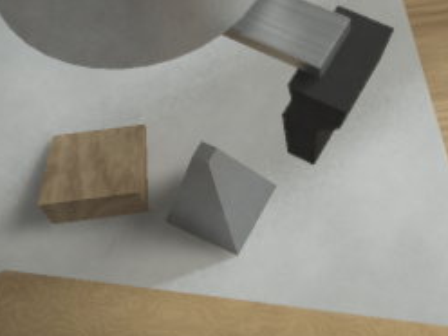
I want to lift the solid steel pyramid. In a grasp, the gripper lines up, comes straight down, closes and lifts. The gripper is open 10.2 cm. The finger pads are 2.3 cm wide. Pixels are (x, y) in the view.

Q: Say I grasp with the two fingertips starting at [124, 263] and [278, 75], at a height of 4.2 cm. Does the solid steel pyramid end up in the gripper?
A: Yes.
